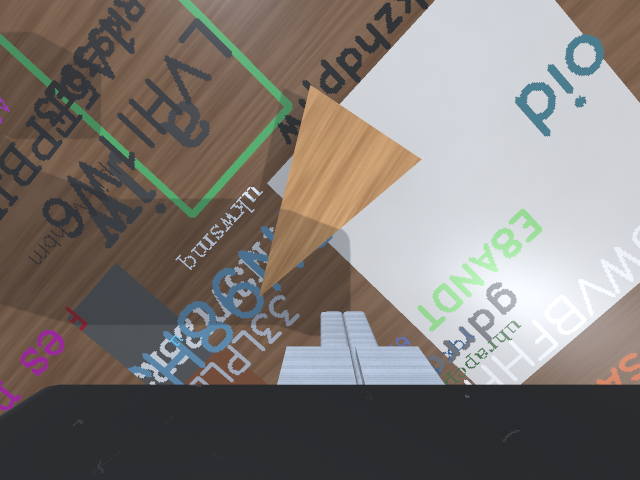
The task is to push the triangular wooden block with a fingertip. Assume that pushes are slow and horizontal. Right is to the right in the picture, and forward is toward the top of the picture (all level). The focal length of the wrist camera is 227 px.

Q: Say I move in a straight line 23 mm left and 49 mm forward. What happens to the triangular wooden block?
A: It slides, and turns clockwise by about 30° (seen from above).
